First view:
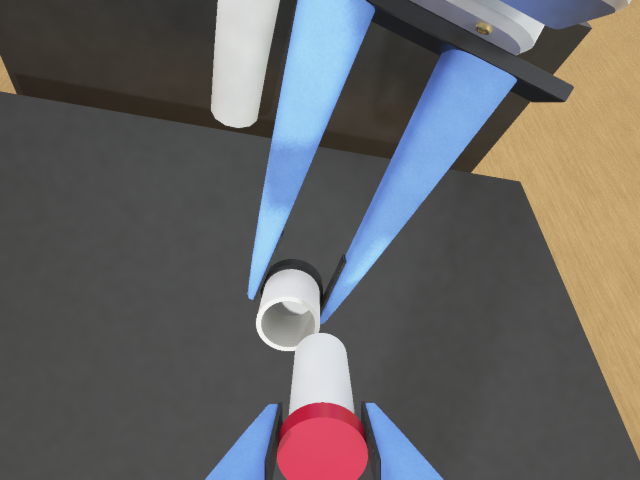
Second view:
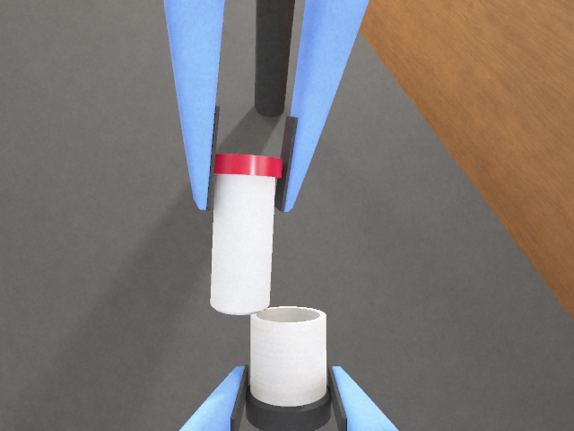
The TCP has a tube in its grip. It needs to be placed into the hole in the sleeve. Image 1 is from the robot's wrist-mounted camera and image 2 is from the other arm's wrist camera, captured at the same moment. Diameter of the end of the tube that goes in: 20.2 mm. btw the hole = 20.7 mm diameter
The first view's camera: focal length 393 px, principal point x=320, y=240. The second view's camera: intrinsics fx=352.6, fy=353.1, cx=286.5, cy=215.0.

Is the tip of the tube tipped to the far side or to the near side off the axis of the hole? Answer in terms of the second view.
Far side
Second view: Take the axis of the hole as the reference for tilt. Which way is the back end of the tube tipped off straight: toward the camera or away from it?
The back end is tipped toward the camera.
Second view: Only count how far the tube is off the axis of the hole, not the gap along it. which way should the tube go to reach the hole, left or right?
right
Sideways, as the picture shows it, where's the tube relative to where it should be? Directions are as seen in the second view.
Too far left
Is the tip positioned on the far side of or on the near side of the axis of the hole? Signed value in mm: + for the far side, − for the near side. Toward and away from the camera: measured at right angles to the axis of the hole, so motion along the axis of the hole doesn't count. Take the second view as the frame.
8
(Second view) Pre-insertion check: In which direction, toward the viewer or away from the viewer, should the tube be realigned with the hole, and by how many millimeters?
Toward the viewer, 8 mm
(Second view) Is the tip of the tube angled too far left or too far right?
Too far left
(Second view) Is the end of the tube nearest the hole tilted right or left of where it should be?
left
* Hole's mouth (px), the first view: x=288, y=324
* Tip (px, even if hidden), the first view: x=320, y=355
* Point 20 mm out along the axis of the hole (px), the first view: x=284, y=358
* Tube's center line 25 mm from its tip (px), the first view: x=321, y=395
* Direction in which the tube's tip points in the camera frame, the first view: [-0.01, -0.25, 0.97]
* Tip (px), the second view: x=240, y=305
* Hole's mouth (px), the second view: x=288, y=314
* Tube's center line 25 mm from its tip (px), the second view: x=243, y=233
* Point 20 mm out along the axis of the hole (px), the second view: x=288, y=252
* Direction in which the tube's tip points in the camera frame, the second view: [-0.05, 1.00, 0.07]
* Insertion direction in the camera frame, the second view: [0.00, 1.00, -0.05]
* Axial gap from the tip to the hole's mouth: 1 mm
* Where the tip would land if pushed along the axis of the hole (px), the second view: x=240, y=309
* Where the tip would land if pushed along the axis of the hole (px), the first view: x=320, y=353
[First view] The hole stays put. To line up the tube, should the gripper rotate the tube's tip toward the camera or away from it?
Rotate the tip 7° toward the camera.
